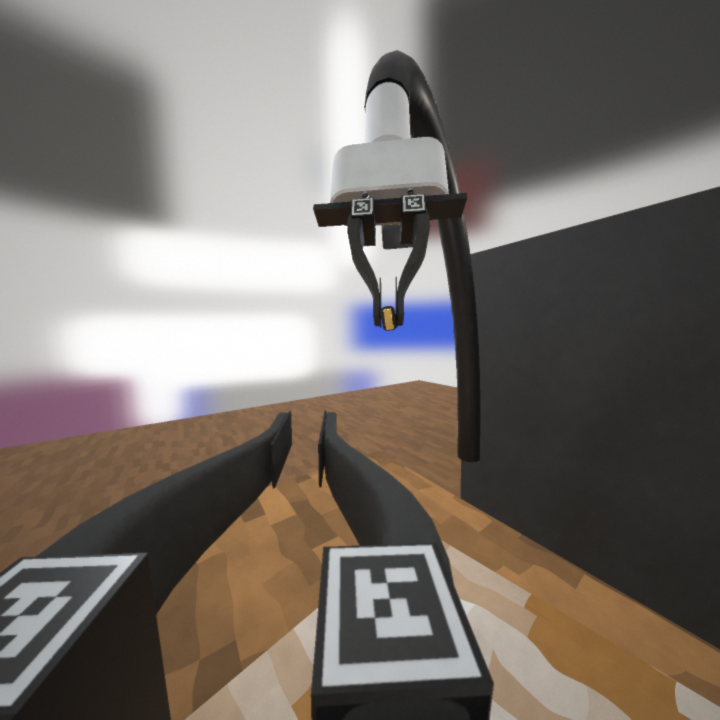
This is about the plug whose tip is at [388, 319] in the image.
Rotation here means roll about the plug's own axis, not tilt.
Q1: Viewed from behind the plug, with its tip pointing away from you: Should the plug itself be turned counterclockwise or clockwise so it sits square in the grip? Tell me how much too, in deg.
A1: Counterclockwise, 8°

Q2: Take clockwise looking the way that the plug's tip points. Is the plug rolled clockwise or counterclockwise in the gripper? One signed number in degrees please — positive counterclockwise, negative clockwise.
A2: -8

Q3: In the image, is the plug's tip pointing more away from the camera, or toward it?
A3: Toward

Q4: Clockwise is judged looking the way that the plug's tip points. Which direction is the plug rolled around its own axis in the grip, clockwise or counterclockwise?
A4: Clockwise
